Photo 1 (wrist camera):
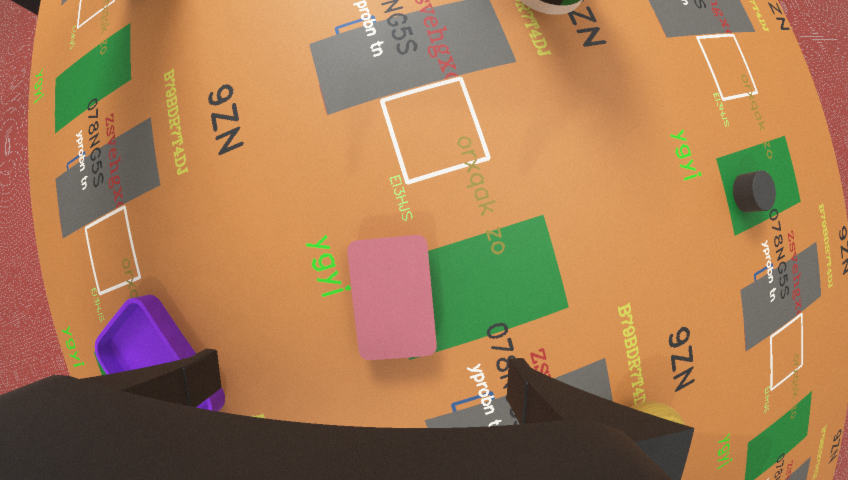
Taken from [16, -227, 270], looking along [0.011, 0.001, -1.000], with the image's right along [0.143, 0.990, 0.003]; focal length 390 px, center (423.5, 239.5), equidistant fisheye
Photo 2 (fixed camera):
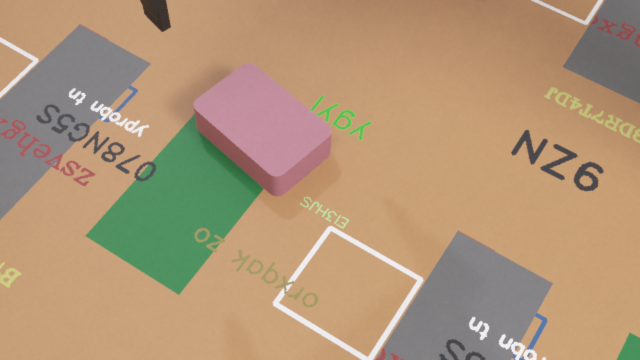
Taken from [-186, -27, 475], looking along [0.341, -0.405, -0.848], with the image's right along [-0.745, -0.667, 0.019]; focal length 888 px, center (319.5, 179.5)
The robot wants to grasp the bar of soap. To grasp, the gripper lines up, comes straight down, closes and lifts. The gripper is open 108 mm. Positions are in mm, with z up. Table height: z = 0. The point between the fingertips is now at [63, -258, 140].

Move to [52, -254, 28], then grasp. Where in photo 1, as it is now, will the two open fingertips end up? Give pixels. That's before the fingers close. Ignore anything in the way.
[307, 297] and [475, 298]

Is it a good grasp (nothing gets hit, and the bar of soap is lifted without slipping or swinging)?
No
